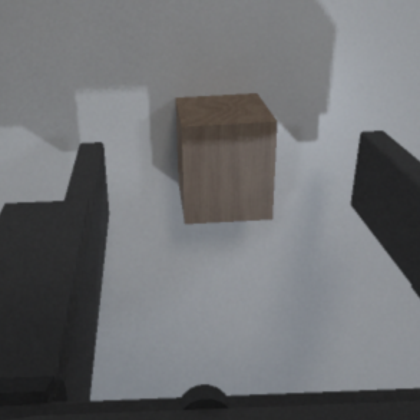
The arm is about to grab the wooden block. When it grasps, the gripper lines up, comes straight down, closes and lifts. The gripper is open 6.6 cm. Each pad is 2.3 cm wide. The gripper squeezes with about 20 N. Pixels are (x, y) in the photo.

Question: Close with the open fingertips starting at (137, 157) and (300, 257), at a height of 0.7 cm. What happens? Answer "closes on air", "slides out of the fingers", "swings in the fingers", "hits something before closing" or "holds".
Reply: slides out of the fingers
